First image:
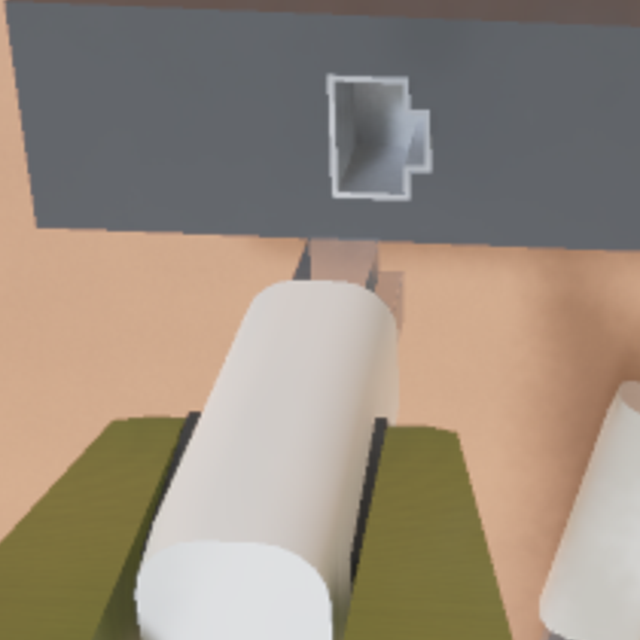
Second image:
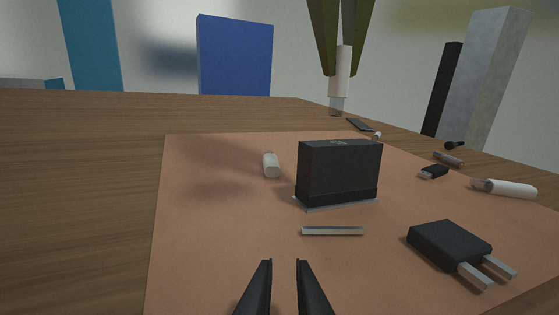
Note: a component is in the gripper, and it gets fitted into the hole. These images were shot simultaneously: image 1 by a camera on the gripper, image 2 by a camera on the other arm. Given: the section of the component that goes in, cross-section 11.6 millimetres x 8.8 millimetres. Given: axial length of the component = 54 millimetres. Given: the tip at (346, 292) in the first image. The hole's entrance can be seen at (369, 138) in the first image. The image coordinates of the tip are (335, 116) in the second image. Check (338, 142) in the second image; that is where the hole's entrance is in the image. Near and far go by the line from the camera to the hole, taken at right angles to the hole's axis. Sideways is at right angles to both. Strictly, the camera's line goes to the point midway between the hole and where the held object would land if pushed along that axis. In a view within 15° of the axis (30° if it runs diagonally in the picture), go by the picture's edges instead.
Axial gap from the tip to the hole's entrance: 21 mm
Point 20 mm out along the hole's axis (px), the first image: (344, 209)
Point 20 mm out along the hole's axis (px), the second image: (340, 118)
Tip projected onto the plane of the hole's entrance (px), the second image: (332, 140)
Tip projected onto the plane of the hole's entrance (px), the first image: (372, 210)

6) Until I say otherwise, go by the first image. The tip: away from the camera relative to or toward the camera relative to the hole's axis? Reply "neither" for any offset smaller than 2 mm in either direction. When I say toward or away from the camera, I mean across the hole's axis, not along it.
Away

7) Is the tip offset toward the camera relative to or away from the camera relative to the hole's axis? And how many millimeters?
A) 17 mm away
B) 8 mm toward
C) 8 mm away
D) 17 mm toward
C
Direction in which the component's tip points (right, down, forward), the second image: [-0.04, 0.96, 0.26]
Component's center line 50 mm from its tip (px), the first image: (248, 605)
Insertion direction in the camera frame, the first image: [0.01, -0.49, 0.87]
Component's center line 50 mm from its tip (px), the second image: (341, 52)
